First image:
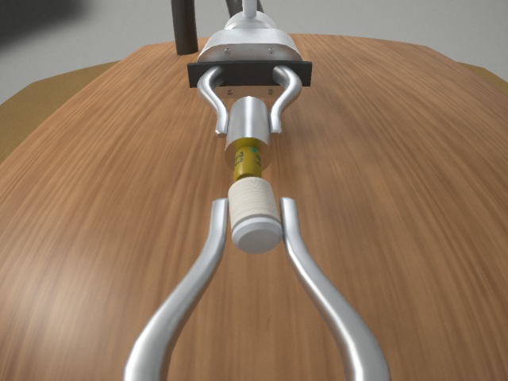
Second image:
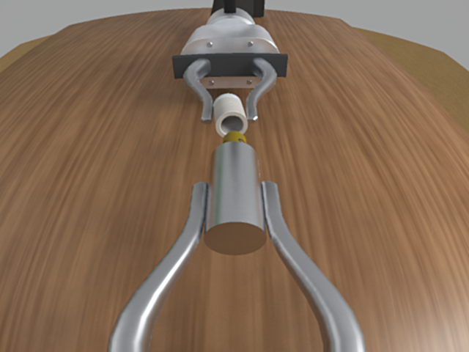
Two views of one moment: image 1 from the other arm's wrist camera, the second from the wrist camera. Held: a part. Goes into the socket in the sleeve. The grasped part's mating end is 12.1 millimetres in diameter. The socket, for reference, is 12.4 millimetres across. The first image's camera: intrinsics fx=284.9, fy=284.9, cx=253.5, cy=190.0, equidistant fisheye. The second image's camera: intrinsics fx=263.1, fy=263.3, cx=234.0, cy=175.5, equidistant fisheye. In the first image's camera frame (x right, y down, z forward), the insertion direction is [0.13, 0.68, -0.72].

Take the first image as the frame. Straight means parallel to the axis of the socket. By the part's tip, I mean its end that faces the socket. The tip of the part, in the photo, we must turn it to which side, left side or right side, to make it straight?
right

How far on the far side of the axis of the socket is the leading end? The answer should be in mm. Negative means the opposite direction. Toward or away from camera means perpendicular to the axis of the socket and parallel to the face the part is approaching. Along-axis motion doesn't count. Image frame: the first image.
2

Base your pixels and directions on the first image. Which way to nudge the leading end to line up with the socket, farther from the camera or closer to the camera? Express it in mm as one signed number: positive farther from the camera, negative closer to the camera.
-2

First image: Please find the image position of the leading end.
(247, 181)

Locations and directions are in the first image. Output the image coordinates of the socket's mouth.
(250, 193)

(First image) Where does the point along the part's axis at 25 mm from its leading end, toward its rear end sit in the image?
(248, 148)

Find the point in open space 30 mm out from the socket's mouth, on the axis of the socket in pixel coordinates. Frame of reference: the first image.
(242, 150)

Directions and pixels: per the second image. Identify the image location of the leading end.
(234, 138)

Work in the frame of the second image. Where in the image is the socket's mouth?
(231, 125)

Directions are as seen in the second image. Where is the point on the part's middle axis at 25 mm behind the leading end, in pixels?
(234, 171)

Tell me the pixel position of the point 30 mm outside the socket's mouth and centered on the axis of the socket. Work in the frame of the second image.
(239, 161)

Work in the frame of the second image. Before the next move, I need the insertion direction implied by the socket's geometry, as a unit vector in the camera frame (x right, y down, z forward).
[-0.13, -0.69, 0.71]

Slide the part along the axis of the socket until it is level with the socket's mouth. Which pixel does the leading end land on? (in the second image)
(231, 128)

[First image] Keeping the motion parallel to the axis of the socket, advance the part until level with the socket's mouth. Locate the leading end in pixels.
(250, 197)
